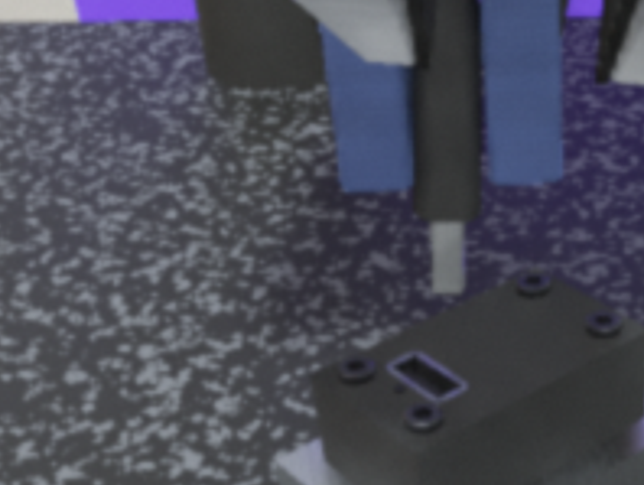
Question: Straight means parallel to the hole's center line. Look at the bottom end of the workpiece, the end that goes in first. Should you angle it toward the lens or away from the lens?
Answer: away
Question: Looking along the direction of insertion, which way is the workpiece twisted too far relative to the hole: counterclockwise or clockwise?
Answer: clockwise
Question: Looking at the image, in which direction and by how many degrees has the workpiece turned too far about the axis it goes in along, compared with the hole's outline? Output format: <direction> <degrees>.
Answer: clockwise 39
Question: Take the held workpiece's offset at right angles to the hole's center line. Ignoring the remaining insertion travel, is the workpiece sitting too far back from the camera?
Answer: No.
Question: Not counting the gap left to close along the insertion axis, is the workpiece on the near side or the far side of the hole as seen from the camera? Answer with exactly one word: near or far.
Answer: near
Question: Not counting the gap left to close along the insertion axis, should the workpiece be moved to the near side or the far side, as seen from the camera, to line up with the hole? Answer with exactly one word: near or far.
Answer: far
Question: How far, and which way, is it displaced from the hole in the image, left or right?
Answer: 4.7 mm right
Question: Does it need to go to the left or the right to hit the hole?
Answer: left
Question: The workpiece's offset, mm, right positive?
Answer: 4.7 mm
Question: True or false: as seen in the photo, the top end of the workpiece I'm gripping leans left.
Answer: False
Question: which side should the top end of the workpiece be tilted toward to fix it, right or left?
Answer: left
